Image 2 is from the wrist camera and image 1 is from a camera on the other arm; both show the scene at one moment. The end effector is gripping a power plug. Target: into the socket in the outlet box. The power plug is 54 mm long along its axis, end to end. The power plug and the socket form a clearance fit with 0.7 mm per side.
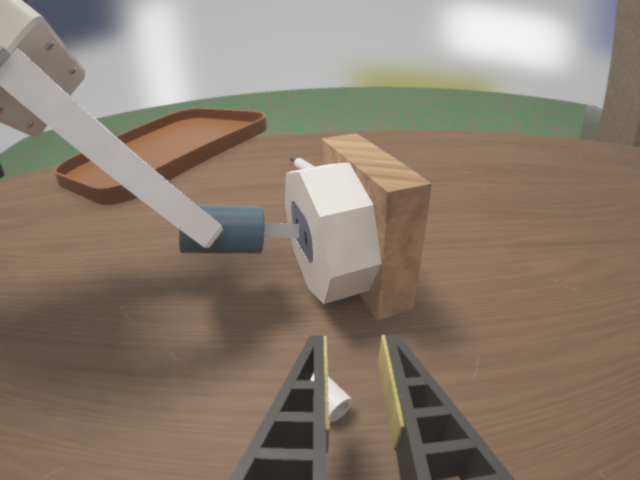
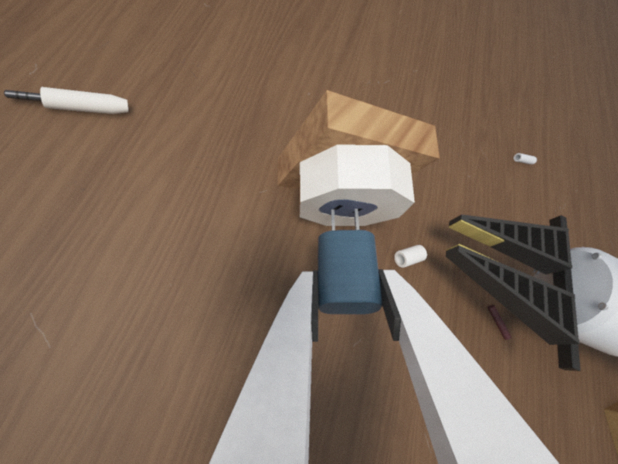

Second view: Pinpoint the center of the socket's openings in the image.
(347, 209)
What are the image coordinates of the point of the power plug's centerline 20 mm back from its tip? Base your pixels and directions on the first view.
(254, 229)
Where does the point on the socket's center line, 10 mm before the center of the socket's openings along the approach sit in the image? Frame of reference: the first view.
(281, 236)
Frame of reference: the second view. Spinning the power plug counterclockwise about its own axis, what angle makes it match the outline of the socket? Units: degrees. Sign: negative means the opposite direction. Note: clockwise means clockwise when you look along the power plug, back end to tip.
-28
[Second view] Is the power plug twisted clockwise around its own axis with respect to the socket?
No
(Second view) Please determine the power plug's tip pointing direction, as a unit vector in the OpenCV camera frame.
[0.01, -0.87, 0.50]
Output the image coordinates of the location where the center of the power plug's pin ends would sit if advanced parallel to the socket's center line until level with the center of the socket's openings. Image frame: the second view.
(344, 208)
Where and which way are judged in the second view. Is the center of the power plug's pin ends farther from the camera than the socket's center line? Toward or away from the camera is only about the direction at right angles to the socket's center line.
No
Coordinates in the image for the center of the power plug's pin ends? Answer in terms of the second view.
(344, 211)
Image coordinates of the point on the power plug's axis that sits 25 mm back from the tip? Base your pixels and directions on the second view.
(346, 252)
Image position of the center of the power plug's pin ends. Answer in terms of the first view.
(296, 230)
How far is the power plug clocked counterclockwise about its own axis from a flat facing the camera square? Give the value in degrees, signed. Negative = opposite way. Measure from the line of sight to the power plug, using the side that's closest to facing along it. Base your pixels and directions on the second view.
-4
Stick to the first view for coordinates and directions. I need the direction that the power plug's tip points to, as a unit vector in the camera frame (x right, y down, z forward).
[0.96, 0.01, 0.28]
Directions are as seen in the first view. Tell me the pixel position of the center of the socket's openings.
(301, 231)
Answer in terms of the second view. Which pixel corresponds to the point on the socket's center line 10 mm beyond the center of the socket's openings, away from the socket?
(348, 226)
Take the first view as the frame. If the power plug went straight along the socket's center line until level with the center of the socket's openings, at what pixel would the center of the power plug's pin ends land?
(300, 229)
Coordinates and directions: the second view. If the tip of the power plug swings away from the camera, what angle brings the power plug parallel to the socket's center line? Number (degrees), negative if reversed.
-14
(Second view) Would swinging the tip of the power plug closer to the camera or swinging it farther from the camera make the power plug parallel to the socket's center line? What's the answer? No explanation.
Closer
